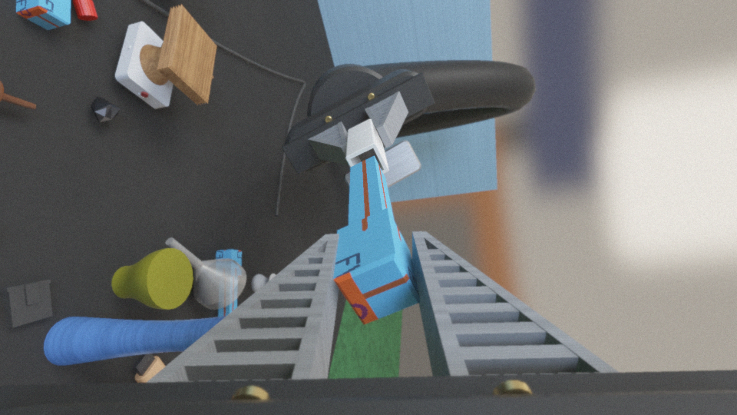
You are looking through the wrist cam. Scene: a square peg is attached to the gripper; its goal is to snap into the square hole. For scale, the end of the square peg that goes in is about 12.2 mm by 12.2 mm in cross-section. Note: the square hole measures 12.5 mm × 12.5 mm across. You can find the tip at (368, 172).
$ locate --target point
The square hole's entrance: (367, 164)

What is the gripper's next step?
It's lined up and straight, so slide it straight in.

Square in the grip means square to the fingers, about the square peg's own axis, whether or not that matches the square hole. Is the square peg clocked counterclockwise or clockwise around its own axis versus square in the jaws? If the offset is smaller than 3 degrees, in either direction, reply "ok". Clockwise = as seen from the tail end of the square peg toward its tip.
counterclockwise
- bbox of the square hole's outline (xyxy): [350, 147, 384, 180]
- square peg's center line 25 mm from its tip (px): (370, 194)
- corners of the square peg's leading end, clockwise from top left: (350, 167), (374, 155), (385, 177), (362, 188)
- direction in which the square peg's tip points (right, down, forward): [-0.03, -0.44, 0.90]
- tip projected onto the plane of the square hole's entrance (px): (367, 164)
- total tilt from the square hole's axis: 0 degrees
